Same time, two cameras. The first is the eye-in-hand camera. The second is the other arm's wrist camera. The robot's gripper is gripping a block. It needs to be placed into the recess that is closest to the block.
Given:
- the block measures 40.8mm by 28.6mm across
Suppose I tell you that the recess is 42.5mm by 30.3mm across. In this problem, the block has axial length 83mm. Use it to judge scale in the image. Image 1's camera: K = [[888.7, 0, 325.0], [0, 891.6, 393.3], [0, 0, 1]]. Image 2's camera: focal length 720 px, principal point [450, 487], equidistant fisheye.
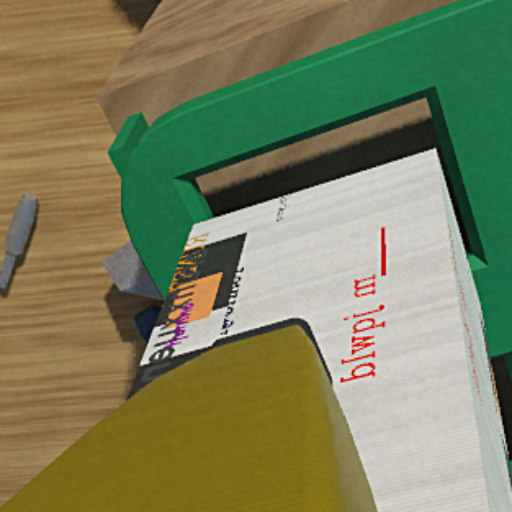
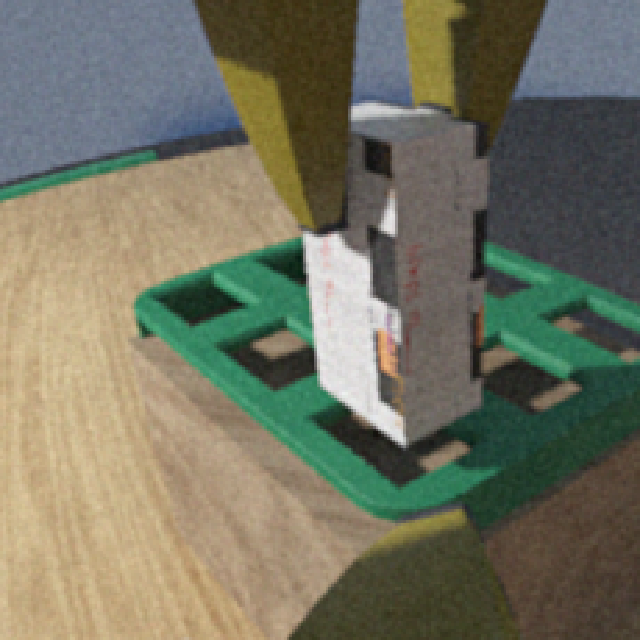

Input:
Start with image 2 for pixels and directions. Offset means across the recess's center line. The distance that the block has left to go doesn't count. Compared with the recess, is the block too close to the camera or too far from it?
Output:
Too far
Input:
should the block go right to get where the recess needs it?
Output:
no
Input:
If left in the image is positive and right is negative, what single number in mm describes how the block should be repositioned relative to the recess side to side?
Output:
+1.7 mm
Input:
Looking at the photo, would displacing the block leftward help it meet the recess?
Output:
Yes
